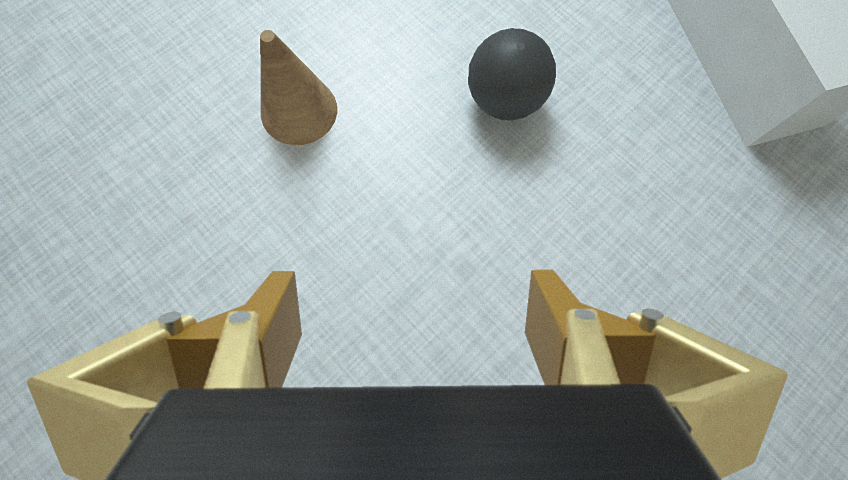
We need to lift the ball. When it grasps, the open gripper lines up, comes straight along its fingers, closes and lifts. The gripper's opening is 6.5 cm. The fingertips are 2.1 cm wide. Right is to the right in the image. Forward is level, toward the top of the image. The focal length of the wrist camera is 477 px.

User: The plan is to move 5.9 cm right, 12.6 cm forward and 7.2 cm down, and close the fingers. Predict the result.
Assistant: It's held firmly, and lifts cleanly.

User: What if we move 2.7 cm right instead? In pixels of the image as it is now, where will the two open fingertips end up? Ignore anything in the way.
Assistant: [393, 304] and [620, 303]

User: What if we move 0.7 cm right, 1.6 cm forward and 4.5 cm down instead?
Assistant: [347, 280] and [517, 279]
